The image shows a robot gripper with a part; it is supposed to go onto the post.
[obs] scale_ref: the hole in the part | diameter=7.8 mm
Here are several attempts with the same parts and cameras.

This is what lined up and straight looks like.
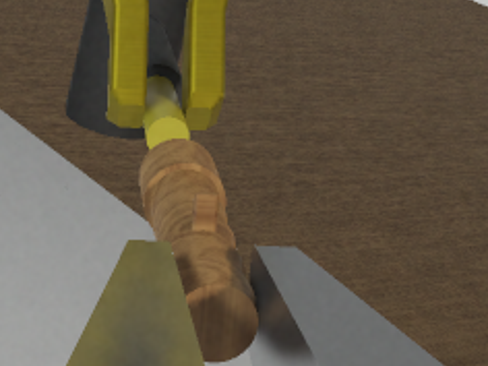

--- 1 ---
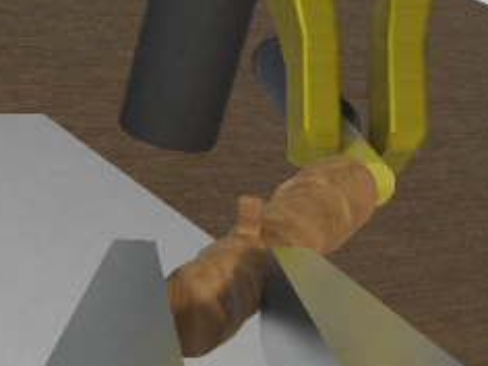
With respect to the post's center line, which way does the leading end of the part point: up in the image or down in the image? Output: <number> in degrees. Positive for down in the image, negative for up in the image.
0.9
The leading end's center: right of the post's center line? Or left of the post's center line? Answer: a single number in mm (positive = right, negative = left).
-6
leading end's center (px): (339, 192)
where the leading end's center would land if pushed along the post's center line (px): (330, 179)
